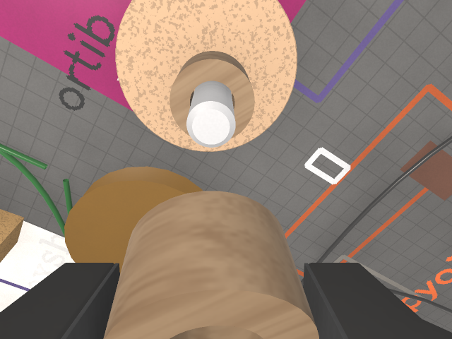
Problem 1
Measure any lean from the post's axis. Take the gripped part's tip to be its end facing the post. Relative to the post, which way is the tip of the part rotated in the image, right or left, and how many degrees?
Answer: Left, 4 degrees
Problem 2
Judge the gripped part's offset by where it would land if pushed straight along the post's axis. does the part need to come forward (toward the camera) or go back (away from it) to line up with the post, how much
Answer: forward, 12 mm
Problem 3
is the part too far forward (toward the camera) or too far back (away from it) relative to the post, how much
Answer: too far back, 12 mm
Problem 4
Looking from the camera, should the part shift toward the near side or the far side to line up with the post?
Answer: Near side
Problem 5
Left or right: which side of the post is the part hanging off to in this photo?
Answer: right
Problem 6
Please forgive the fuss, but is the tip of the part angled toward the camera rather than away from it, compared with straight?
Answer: Yes
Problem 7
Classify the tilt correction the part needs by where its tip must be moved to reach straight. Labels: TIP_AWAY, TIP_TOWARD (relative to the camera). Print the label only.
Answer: TIP_AWAY
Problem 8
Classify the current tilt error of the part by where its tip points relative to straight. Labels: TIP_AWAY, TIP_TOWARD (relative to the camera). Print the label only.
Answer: TIP_TOWARD
